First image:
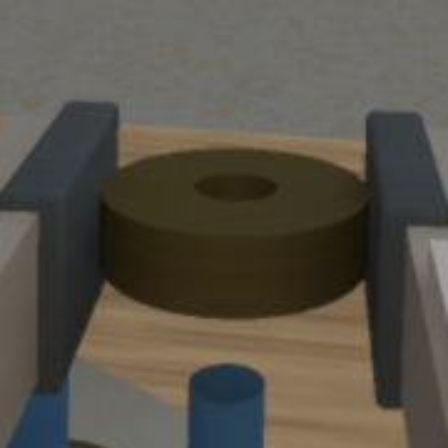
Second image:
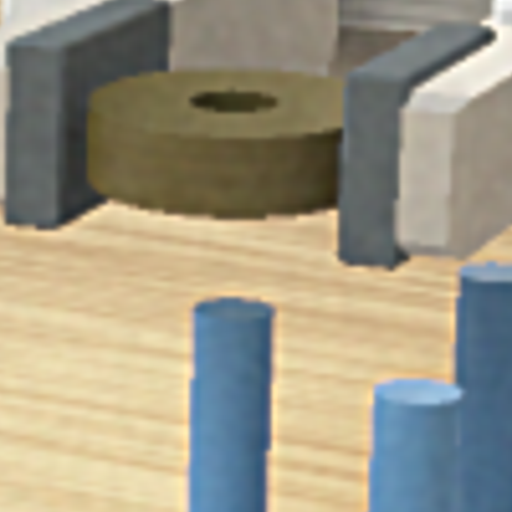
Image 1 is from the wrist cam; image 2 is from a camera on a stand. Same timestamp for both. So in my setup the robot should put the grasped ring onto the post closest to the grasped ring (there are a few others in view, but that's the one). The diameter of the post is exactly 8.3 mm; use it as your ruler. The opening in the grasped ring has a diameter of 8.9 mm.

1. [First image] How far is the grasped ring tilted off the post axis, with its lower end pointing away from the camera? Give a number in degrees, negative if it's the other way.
-2
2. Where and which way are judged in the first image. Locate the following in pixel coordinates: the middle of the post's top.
(227, 383)
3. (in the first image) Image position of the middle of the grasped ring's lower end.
(233, 261)
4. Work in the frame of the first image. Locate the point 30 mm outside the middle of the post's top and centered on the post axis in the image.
(232, 109)
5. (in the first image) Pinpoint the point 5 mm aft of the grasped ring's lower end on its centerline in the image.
(235, 215)
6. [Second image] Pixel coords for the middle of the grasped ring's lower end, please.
(232, 181)
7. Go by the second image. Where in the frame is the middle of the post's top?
(234, 308)
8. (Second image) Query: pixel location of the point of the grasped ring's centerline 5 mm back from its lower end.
(233, 132)
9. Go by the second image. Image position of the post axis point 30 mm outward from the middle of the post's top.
(244, 12)
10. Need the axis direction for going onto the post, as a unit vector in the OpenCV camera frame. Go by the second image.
[-0.01, 0.94, 0.33]
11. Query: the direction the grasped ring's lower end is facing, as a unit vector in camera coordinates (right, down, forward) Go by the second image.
[0.00, 0.93, 0.36]
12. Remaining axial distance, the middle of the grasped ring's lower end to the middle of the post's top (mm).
13.2 mm
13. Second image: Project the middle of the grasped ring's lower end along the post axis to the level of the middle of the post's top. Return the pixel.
(228, 309)
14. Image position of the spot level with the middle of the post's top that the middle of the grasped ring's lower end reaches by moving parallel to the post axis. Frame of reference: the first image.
(231, 380)
